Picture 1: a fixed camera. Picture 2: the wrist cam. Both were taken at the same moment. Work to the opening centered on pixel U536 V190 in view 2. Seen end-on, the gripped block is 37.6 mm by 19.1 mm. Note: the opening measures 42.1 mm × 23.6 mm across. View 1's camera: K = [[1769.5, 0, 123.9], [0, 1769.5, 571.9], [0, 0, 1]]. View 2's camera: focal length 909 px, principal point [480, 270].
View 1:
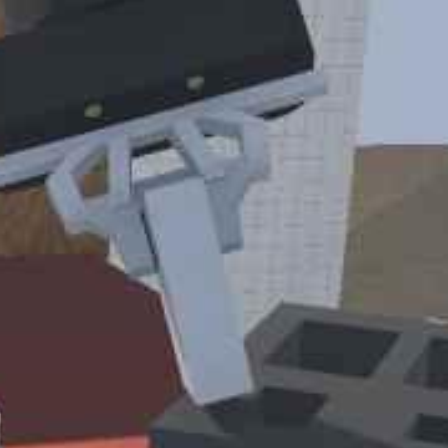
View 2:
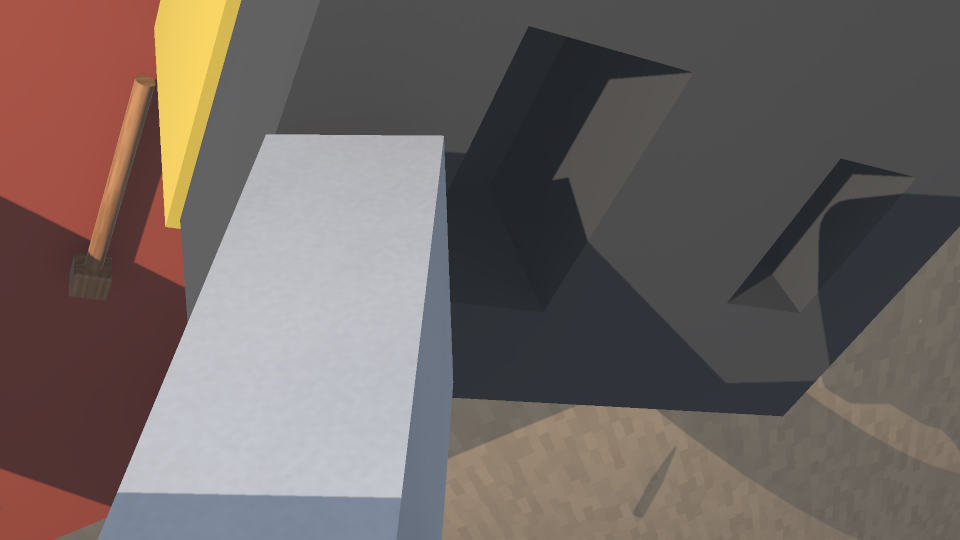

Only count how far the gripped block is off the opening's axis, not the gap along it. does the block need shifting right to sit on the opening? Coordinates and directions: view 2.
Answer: yes
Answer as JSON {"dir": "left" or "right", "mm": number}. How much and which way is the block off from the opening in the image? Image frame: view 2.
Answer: {"dir": "left", "mm": 23}
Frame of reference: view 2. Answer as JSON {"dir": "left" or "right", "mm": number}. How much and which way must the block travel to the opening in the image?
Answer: {"dir": "right", "mm": 23}
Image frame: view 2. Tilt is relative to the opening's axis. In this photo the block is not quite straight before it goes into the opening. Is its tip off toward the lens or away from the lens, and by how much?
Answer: Away from the lens, 11°
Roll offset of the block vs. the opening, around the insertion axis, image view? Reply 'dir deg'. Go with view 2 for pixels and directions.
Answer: ccw 24
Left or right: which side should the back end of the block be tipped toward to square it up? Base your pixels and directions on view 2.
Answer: Right
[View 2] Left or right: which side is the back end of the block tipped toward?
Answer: Left
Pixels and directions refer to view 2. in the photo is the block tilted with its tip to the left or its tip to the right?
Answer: right
